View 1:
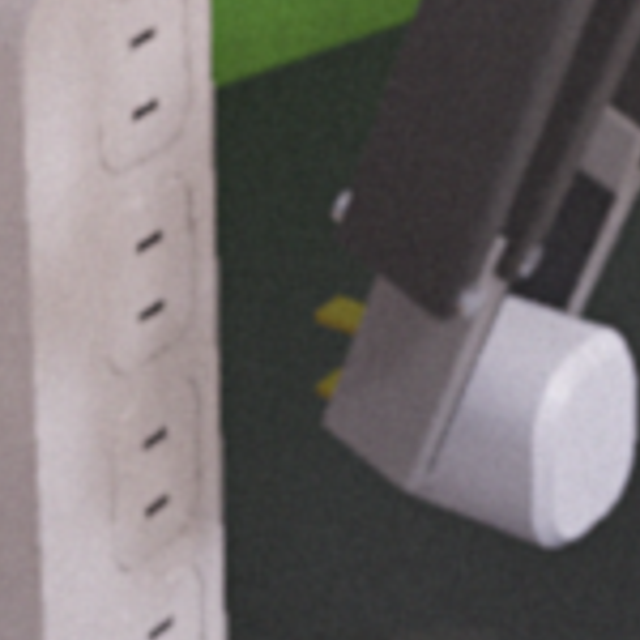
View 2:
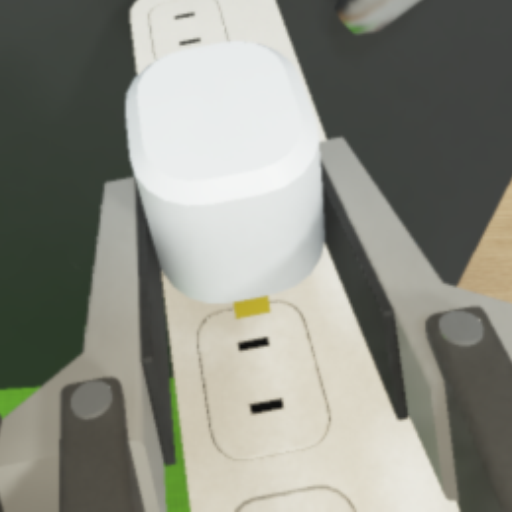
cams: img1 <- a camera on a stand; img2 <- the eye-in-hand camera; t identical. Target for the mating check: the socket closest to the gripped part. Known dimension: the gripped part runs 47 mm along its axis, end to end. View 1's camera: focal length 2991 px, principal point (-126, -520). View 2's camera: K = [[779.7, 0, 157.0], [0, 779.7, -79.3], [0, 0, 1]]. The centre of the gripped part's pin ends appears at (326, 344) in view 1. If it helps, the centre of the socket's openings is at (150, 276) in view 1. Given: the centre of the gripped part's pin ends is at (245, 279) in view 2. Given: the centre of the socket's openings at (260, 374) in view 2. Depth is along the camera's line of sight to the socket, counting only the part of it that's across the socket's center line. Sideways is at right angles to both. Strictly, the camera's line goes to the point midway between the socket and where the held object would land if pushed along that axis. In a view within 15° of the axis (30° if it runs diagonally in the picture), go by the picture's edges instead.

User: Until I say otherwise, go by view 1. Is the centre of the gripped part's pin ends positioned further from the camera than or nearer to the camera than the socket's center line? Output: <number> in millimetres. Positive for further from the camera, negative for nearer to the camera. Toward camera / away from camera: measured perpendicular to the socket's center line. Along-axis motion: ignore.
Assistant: 0
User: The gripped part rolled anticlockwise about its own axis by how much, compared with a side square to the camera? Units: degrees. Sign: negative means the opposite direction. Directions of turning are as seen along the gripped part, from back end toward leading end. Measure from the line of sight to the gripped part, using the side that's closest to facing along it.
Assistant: 34
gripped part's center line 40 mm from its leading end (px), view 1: (550, 427)
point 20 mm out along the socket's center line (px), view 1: (248, 313)
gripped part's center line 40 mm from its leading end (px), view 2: (221, 137)
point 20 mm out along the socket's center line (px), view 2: (251, 324)
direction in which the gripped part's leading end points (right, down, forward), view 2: [0.16, 0.81, 0.56]
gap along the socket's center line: 35 mm
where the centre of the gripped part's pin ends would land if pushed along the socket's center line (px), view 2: (261, 373)
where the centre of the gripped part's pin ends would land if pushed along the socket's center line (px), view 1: (149, 277)
